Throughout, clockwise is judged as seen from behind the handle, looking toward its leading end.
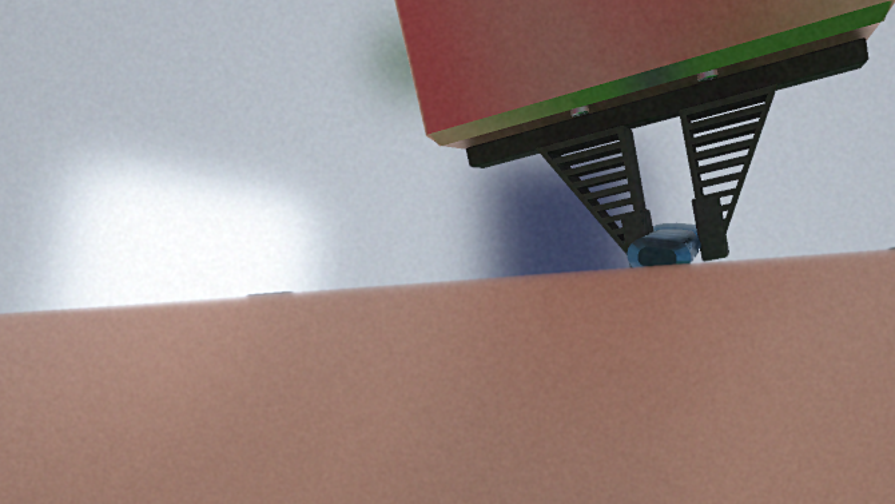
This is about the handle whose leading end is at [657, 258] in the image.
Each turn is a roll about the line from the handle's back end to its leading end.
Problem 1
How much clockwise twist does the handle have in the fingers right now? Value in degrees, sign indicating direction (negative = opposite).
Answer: -19
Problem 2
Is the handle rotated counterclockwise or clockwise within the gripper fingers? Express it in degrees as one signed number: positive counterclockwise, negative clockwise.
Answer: 19
